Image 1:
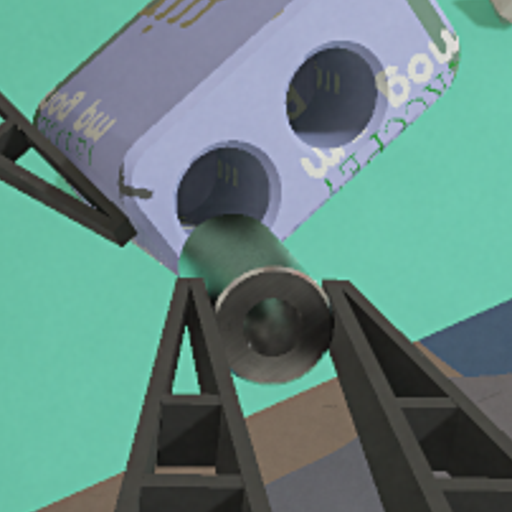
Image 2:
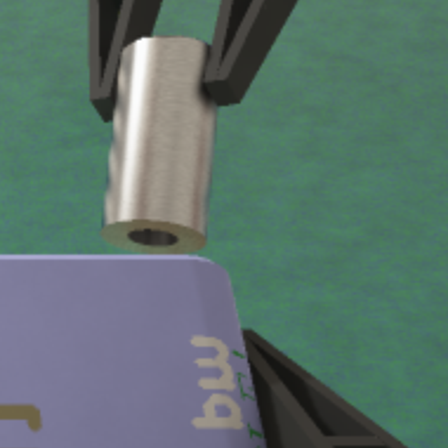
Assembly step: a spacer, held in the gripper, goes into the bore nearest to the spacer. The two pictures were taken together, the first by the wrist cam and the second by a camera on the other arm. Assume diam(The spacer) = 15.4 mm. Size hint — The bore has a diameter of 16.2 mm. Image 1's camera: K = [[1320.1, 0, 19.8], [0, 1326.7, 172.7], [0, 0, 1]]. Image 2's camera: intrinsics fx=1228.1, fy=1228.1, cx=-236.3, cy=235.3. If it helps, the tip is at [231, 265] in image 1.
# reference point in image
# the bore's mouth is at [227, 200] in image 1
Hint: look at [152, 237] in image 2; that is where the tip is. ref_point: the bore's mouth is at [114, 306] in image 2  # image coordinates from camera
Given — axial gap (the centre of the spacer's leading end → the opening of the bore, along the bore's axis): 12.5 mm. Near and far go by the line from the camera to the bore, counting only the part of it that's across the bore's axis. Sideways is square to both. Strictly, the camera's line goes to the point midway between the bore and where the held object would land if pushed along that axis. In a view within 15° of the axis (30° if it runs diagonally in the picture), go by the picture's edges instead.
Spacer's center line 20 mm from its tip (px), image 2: [164, 118]

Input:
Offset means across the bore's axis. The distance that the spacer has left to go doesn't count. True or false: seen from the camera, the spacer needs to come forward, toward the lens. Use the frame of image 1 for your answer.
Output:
False

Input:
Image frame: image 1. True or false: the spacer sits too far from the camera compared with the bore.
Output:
False

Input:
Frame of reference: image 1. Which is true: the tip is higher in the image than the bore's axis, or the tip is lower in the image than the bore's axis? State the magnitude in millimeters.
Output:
8.1 mm lower

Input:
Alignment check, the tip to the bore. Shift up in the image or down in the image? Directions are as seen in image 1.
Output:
Up
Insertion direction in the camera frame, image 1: [-0.29, -0.22, 0.93]
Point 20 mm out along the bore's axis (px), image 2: [96, 190]
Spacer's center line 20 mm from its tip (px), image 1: [256, 303]
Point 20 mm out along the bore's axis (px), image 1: [289, 234]
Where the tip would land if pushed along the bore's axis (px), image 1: [195, 241]
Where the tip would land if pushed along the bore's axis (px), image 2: [166, 312]

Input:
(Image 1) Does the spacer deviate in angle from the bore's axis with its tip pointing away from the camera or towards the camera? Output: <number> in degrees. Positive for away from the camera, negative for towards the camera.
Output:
15

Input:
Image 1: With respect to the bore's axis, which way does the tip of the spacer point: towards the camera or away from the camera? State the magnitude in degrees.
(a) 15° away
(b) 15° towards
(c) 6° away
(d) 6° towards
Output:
a
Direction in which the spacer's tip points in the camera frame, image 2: [-0.19, 0.94, -0.30]
